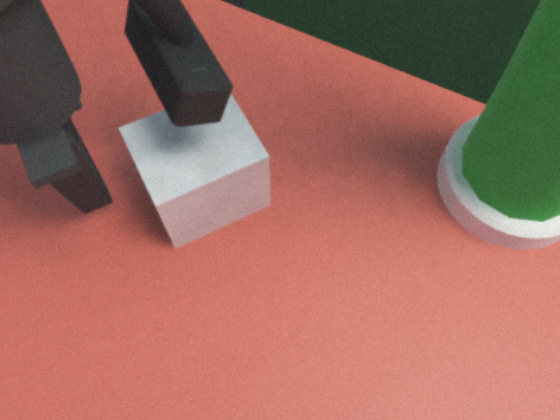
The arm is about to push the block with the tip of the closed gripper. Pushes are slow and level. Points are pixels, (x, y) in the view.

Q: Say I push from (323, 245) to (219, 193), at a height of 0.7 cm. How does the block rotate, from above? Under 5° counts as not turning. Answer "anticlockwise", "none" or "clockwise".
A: anticlockwise
